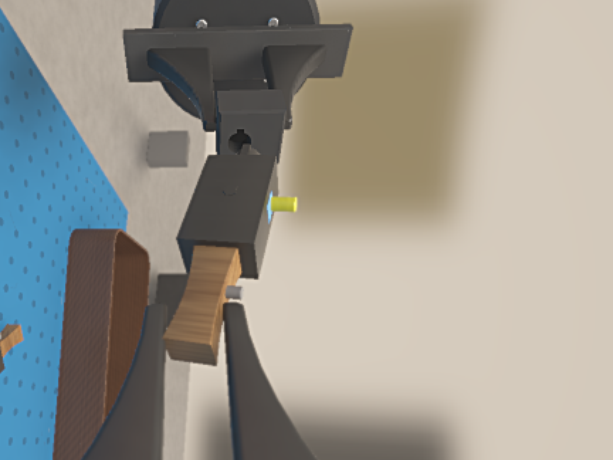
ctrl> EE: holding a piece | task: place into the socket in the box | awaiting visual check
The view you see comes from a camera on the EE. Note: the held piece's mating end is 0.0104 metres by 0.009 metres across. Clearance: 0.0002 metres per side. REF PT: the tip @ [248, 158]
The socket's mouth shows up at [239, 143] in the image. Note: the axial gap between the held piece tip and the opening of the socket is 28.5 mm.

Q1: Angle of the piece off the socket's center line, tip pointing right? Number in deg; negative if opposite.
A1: 16
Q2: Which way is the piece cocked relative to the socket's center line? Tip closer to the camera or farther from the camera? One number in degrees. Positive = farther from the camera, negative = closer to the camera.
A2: -1
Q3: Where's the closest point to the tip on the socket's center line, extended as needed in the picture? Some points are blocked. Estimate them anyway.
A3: [245, 189]
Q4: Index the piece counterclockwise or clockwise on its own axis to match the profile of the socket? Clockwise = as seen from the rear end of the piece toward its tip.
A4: clockwise
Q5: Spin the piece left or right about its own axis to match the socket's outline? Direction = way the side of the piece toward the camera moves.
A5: right
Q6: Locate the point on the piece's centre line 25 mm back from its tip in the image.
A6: [232, 210]
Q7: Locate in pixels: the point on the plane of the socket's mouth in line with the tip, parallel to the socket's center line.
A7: [241, 113]
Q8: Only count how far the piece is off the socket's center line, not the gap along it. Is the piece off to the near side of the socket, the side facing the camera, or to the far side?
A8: near
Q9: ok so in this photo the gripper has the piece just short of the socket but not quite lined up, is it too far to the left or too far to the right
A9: too far to the right
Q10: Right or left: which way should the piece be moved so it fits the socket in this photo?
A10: left
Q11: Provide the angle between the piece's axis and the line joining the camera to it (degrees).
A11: 39
